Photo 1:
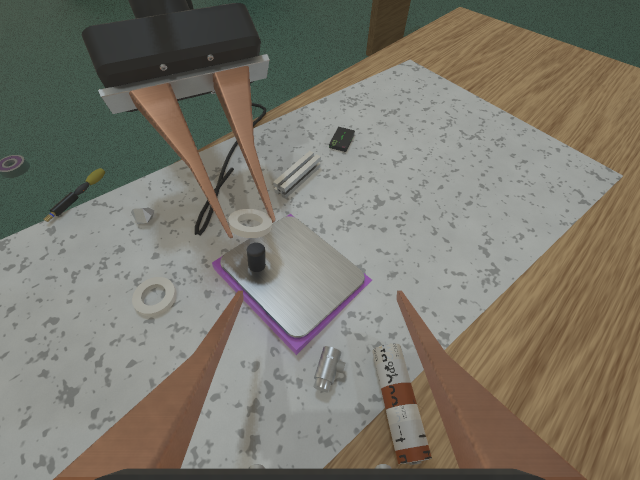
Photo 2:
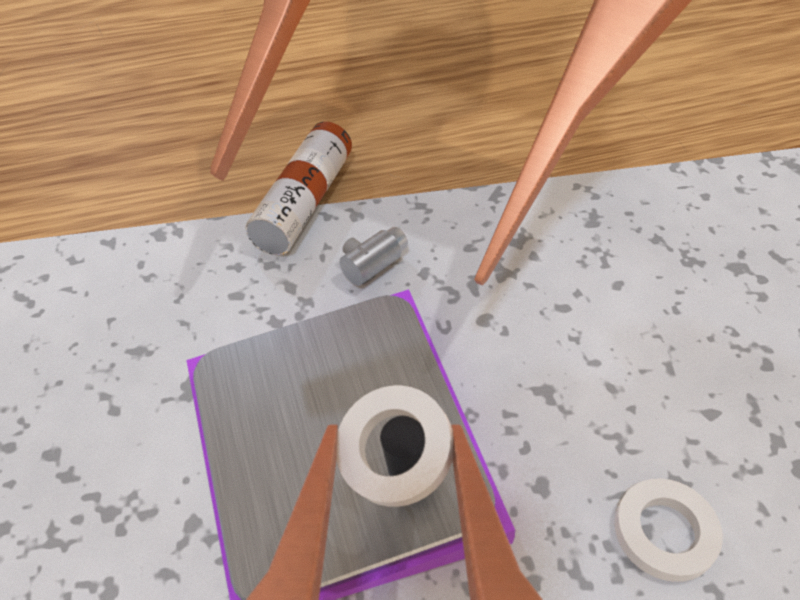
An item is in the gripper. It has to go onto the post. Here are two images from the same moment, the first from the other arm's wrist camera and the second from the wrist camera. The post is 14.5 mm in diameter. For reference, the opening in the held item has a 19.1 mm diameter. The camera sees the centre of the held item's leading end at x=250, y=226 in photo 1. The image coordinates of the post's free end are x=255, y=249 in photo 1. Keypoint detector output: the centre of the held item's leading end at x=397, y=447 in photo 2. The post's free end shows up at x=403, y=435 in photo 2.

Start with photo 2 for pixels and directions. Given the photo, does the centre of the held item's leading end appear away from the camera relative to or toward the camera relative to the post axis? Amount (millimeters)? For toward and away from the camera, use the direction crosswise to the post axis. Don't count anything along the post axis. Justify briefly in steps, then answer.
Photo 2: leading end at x=397, y=447, post at x=403, y=435
Photo 1: leading end at x=250, y=226, post at x=255, y=249
Let g be the gap along the axis, d the offset away from photo 2's camera, and s the offset to the right in photo 2
s ≈ -2.5 mm
In photo 2 it looks -2.9 mm out along the axis: 0.48 g + 0.88 d + 0.01 s = -2.9
In photo 1 it looks 18.5 mm out along the axis: 0.62 g - 0.69 d - 0.37 s = 18.5
Solving: g = 15.4 mm, d = -11.7 mm
Final answer: toward, 11.7 mm
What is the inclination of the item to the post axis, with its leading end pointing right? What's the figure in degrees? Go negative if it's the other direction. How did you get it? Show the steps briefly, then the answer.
Leading end at x=397, y=447
10 mm back along its center line: x=387, y=437
If it were straight, that would be at x=393, y=430
The difference has a component of 7.6 px left
At about 3.71 px/mm, that's 7.6 / 3.71 = 2.0 mm
Its rear end leans asin(2.0 / 10) = 12° that way, so its leading end points right
Final answer: 12
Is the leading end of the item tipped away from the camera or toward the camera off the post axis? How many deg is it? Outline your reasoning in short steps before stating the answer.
Leading end at x=397, y=447
10 mm back along its center line: x=387, y=437
If it were straight, that would be at x=393, y=430
The difference has a component of 5.1 px toward the camera
At about 3.28 px/mm, that's 5.1 / 3.28 = 1.6 mm
Its rear end leans asin(1.6 / 10) = 9° that way, so its leading end points away from the camera
Final answer: away, 9°
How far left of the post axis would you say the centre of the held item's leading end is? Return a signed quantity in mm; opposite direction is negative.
2.5
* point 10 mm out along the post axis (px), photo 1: x=255, y=241
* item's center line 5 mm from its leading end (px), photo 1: x=250, y=220
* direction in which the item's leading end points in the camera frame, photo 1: [-0.17, 0.81, 0.57]
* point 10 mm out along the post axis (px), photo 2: x=400, y=419
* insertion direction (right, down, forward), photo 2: [0.10, 0.61, 0.79]
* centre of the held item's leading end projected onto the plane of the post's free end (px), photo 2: x=402, y=471
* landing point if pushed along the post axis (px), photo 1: x=251, y=238
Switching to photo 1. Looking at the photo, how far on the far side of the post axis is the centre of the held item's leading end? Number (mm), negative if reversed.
11.5
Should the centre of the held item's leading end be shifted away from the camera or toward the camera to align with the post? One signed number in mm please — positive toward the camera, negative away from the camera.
11.5
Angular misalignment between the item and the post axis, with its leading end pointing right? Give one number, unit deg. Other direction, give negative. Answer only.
-6
